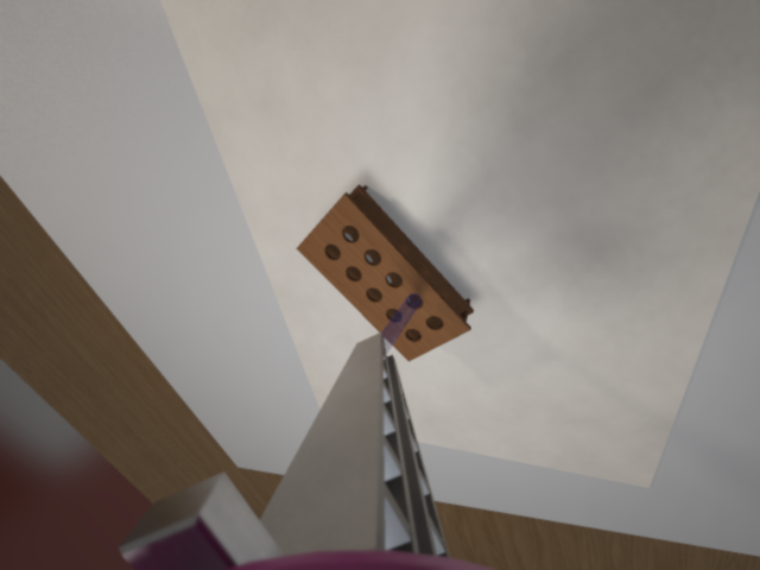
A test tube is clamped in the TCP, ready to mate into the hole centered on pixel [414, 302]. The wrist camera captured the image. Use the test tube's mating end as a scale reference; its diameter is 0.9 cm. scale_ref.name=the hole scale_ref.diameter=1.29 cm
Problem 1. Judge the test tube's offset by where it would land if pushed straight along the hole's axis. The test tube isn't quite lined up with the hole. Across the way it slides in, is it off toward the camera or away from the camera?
toward
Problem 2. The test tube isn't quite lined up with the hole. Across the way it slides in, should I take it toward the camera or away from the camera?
away
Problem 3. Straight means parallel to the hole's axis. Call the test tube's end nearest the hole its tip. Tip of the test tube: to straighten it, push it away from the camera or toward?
Toward
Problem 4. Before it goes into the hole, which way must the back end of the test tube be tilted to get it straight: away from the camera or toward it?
The back end must be tilted 5° away from the camera.
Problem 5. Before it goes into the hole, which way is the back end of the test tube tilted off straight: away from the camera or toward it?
The back end is tilted 5° toward the camera.
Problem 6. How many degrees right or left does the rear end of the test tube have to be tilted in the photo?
5° right.
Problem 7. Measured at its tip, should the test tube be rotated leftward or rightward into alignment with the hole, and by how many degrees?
Leftward, 5°
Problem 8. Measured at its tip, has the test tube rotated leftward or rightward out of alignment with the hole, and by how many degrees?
Rightward, 5°
